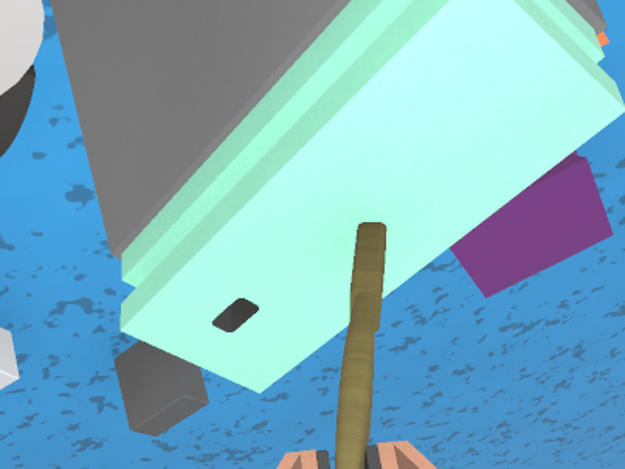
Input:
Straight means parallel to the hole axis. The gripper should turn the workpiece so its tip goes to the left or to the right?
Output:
So the tip goes to the left.
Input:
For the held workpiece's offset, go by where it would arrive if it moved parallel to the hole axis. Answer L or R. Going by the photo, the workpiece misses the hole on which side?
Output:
R
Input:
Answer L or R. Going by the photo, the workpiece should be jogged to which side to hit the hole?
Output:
L
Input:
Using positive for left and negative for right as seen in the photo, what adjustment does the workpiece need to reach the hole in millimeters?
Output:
+20.3 mm
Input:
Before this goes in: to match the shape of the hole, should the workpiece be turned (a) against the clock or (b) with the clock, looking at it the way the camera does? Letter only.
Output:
b
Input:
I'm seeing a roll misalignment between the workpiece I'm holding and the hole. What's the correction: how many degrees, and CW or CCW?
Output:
44° CW
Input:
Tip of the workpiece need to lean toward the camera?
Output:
Yes
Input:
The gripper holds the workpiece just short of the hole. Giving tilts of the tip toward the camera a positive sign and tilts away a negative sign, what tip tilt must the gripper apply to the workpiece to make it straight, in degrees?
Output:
+8°
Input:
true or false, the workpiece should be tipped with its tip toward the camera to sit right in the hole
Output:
true
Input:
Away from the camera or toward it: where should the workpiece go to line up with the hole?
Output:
Away from it
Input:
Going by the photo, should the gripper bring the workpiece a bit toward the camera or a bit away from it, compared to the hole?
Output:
A bit away from the camera, 11.8 mm.
